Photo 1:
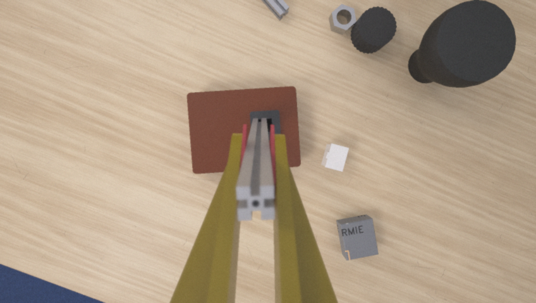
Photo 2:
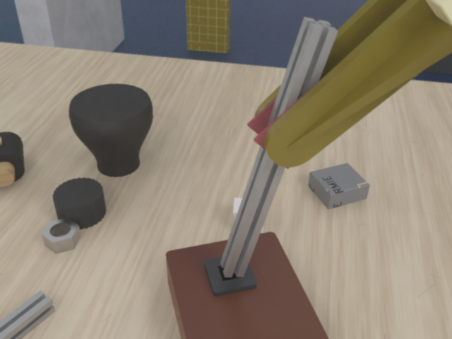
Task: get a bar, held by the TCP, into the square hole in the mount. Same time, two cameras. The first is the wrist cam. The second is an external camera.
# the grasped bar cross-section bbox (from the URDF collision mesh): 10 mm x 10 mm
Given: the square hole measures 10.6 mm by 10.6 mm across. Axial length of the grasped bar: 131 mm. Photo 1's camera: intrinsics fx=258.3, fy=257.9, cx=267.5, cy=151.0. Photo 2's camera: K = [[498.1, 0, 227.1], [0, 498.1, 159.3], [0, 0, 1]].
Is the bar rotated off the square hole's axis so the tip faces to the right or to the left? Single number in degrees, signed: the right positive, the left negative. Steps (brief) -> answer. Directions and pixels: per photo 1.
Tip at [259, 124]
50 mm back along its center line: [259, 138]
If it were straight, that would be at [259, 118]
The difference has a component of 0.6 px to the left
At about 1.76 px/mm, that's 0.6 / 1.76 = 0.3 mm
Its back end leans asin(0.3 / 50) = 0° that way
Final answer: 0
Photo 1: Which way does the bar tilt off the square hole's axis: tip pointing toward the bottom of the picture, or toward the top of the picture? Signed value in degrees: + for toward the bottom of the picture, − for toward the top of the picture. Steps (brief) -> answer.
Tip at [259, 124]
50 mm back along its center line: [259, 138]
If it were straight, that would be at [259, 118]
The difference has a component of 20.7 px toward the bottom of the picture
At about 1.76 px/mm, that's 20.7 / 1.76 = 11.8 mm
Its back end leans asin(11.8 / 50) = 14° that way, so its tip points toward the top of the picture
Final answer: -14
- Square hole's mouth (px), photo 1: [265, 125]
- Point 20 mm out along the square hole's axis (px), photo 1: [265, 123]
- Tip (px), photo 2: [231, 269]
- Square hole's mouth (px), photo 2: [229, 271]
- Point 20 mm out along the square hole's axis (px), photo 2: [230, 244]
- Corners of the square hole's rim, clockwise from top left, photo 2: [217, 266], [236, 262], [242, 277], [222, 281]
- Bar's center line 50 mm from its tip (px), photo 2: [259, 193]
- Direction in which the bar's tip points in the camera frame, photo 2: [-0.25, 0.81, 0.53]
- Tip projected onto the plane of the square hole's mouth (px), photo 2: [231, 277]
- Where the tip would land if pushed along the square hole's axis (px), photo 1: [259, 125]
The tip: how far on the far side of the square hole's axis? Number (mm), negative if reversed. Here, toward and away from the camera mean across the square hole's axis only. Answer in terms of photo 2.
-4.2
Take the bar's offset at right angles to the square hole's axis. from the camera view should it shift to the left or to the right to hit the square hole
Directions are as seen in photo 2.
to the left
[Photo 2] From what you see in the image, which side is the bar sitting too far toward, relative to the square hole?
The right
